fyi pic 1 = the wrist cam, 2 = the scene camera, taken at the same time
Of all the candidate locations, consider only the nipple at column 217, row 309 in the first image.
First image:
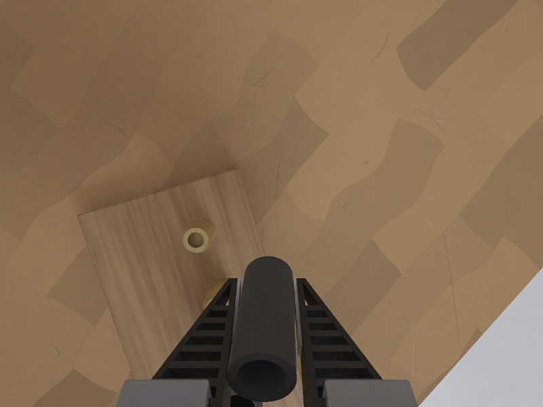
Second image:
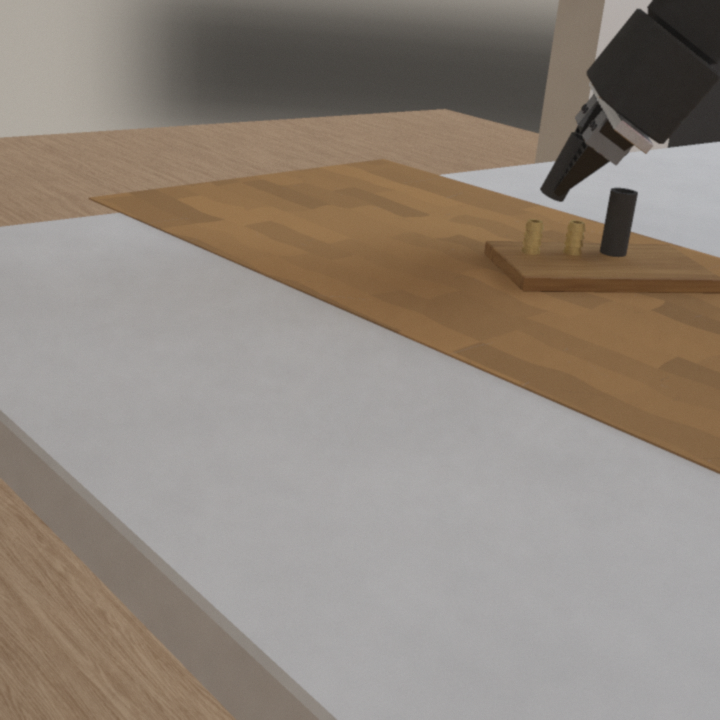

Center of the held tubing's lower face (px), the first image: (268, 276)
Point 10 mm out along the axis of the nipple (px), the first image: (215, 321)
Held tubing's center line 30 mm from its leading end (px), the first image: (263, 353)
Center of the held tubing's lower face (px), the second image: (551, 195)
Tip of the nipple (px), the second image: (577, 222)
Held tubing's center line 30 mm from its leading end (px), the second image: (577, 149)
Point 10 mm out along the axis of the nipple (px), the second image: (580, 204)
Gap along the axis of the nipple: 10.0 mm
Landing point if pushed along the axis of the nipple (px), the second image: (548, 212)
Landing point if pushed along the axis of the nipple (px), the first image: (266, 267)

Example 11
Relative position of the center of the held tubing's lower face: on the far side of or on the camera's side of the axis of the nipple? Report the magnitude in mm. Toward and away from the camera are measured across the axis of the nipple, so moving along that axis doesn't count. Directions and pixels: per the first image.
Camera's side, 15.0 mm

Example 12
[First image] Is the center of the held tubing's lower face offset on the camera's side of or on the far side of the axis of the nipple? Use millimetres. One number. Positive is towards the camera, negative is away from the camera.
15.0

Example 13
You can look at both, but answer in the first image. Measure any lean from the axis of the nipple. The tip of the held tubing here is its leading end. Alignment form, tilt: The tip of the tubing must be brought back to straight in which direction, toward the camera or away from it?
The tip must be brought back 20° away from the camera.

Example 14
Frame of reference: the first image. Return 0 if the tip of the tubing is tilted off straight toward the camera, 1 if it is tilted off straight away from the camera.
0

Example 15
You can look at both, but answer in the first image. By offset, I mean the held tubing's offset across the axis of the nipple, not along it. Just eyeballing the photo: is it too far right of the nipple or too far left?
It's too far right.

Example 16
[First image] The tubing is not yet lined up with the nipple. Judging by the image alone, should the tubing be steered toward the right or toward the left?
Toward the left

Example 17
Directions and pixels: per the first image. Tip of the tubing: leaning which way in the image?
Right

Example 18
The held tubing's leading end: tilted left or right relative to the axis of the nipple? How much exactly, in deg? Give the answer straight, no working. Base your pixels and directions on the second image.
Left, 20°

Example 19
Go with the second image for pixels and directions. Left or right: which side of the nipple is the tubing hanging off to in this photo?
left
